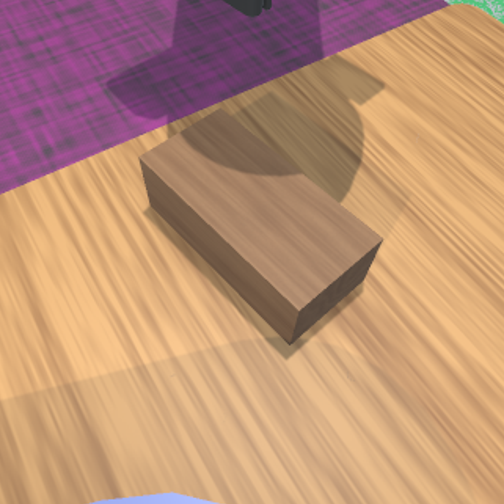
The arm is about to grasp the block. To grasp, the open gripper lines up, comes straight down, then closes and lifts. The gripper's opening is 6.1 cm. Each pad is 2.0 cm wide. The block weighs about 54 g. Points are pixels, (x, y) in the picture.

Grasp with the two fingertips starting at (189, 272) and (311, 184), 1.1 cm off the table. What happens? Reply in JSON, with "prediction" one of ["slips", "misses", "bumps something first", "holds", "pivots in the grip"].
{"prediction": "holds"}
